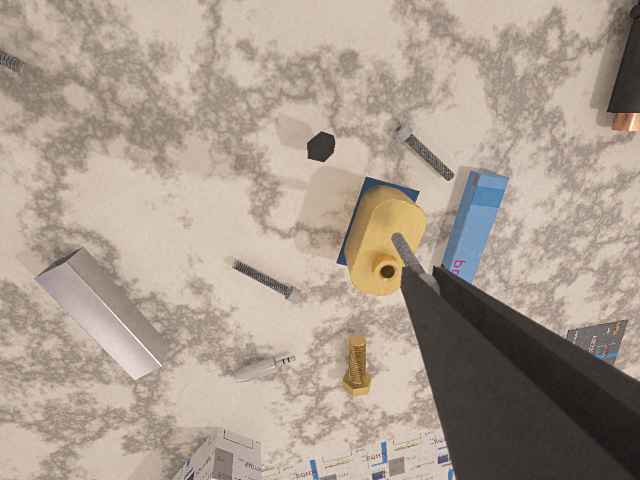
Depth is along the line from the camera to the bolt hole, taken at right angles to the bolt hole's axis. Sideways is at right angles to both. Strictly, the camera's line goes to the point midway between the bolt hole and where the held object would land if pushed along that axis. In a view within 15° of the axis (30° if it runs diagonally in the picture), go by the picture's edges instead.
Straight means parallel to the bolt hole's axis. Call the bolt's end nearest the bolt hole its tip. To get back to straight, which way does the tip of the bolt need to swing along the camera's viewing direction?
Away from the camera

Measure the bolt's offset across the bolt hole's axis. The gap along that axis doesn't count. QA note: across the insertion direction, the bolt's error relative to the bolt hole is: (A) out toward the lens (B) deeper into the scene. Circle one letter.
A

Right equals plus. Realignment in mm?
-12.3 mm
